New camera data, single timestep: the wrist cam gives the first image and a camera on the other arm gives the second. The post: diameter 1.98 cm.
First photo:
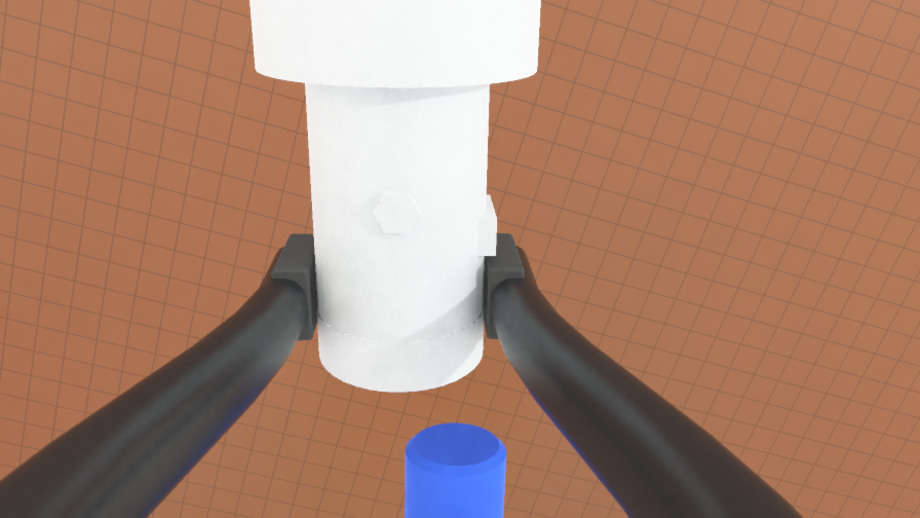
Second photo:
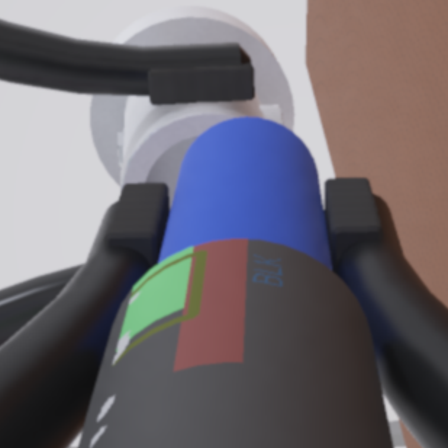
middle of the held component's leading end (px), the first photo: (401, 350)
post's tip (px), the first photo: (456, 443)
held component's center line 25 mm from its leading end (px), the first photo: (400, 216)
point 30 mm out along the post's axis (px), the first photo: (460, 296)
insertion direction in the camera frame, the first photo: [-0.03, 0.97, 0.25]
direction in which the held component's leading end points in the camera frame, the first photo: [-0.02, 0.93, 0.36]
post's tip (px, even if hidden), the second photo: (249, 181)
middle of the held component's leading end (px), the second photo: (208, 197)
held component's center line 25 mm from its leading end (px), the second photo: (200, 153)
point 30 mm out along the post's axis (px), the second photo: (251, 121)
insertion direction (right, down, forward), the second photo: [0.03, 0.37, -0.93]
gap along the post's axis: 22 mm
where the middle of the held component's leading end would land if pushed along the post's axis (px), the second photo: (200, 251)
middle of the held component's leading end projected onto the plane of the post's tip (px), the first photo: (401, 462)
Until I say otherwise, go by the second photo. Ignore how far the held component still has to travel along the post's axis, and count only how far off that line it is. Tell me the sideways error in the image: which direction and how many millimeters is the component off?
Left, 6 mm
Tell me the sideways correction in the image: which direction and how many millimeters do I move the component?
Right, 6 mm
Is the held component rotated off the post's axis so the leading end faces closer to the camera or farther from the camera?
closer
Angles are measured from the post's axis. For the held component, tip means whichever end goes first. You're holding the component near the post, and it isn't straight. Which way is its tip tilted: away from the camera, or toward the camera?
toward
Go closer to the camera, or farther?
Closer.
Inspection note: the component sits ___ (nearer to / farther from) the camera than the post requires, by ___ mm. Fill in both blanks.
Farther from, 11 mm
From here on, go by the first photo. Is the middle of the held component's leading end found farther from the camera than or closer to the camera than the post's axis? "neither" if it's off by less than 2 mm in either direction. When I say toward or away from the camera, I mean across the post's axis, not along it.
closer
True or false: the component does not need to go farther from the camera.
False
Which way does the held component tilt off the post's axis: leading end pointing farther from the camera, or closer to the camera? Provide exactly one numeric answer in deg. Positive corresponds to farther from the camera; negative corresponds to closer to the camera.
7
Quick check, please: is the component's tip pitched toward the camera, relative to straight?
No
